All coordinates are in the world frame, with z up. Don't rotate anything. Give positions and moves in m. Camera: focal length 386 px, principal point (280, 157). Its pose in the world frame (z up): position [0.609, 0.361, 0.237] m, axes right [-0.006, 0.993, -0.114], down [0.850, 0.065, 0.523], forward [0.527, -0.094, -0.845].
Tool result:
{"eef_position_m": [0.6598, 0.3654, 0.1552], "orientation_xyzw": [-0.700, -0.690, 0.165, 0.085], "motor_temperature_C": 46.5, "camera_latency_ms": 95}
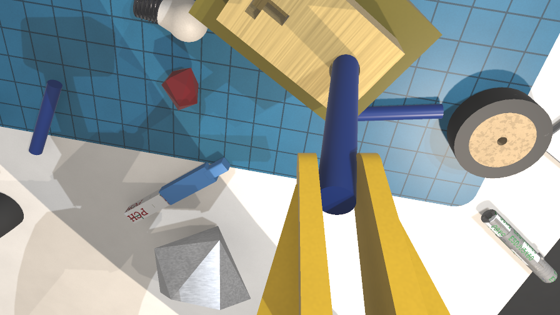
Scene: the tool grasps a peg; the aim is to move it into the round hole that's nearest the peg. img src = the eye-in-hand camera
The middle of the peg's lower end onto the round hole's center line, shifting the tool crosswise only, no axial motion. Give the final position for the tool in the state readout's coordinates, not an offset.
[0.6616, 0.3653, 0.1552]
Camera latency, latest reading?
95 ms
